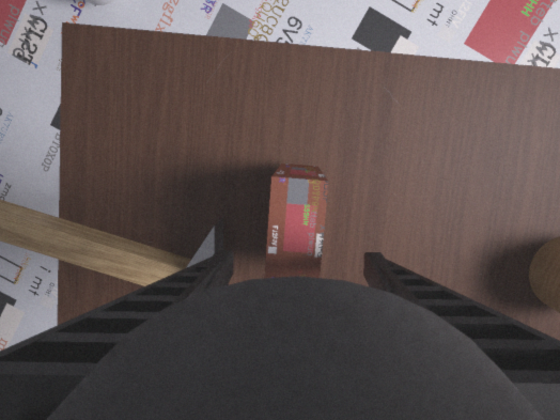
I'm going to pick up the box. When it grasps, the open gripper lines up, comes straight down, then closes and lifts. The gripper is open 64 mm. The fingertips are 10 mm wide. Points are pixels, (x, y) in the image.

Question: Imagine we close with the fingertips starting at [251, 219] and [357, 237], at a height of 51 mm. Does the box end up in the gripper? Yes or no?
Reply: Yes
